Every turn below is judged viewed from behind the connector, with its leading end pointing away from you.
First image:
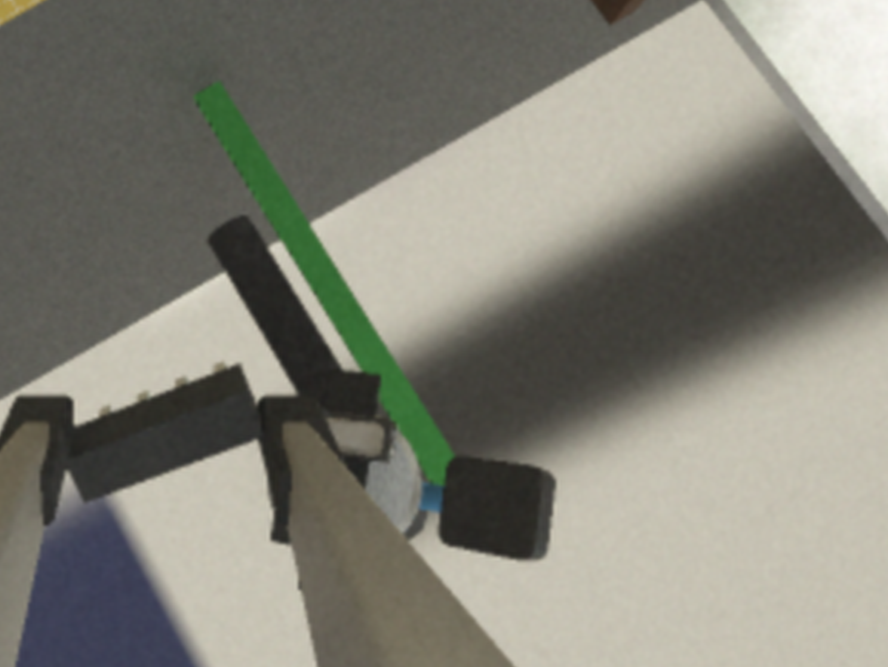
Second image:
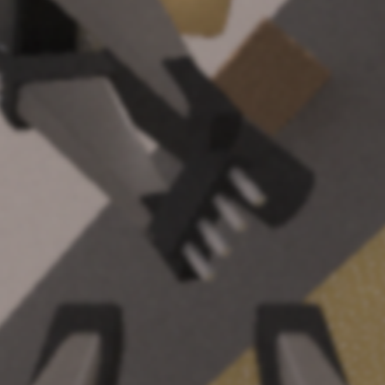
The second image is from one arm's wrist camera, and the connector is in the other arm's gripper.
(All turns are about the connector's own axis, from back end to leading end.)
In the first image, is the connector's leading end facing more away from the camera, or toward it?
away
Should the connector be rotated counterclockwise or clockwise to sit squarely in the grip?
clockwise
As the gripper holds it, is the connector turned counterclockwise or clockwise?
counterclockwise
